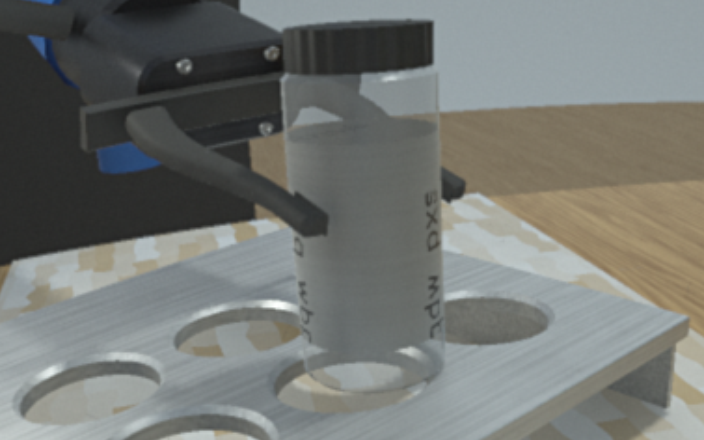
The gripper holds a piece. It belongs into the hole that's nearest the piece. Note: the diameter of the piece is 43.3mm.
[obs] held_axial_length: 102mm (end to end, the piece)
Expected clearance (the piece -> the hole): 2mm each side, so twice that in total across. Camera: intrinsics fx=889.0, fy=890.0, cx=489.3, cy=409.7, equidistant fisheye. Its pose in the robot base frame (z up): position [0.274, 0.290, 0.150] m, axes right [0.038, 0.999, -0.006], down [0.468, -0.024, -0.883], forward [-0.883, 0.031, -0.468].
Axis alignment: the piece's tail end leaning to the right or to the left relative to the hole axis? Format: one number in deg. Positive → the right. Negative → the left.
0
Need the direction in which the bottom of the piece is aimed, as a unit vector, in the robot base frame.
[0.00, 0.00, -1.00]
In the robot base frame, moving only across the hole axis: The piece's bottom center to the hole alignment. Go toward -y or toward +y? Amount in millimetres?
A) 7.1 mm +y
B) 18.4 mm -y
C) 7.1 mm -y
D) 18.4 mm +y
C
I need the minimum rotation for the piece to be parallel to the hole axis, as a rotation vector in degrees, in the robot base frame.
[0, 0, 0]
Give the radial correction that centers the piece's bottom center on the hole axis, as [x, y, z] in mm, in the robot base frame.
[5.1, -7.1, 0.0]
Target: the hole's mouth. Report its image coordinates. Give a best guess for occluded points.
x=350, y=373
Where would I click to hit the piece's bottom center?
x=375, y=364
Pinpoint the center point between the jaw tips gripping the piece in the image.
x=392, y=209
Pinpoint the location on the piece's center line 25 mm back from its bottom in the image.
x=370, y=288
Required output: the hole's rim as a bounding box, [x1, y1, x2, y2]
[273, 341, 428, 409]
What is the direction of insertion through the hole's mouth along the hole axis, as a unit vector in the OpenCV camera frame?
[0.01, 0.88, 0.47]
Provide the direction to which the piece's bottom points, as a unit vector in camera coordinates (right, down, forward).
[0.01, 0.88, 0.47]
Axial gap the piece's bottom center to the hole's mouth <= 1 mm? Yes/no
yes
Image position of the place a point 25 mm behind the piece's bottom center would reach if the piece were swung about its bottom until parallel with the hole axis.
x=370, y=288
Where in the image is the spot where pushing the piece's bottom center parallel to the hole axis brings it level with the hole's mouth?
x=375, y=365
